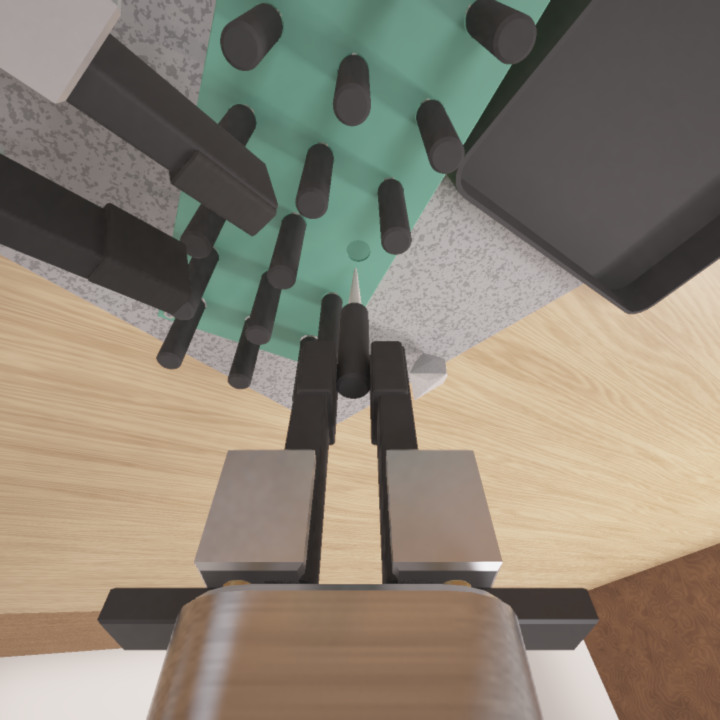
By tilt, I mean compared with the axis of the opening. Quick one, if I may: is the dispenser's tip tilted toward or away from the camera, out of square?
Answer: Away
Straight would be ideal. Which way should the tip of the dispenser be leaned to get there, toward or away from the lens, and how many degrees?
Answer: Toward the lens, 6°
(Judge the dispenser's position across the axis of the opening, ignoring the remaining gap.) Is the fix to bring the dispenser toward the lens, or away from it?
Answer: Toward the lens, 3.3 mm.
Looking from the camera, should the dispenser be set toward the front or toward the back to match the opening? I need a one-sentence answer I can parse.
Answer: It should be set toward the front.
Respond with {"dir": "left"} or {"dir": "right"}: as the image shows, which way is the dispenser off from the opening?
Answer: {"dir": "left"}
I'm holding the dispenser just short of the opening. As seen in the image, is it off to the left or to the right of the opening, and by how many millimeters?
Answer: To the left, 1.2 mm
